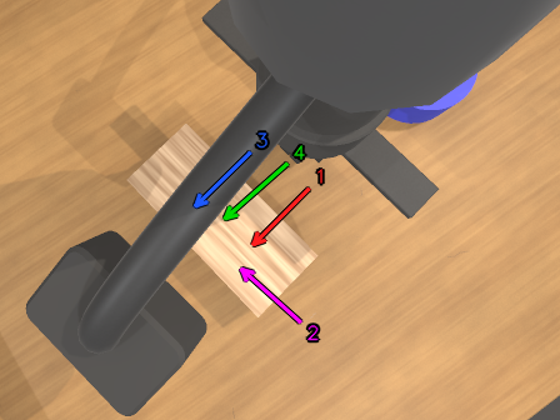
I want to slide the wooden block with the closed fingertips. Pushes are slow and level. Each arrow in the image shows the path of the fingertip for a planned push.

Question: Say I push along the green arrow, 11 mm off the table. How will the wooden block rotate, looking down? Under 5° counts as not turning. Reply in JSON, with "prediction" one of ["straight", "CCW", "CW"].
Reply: {"prediction": "straight"}
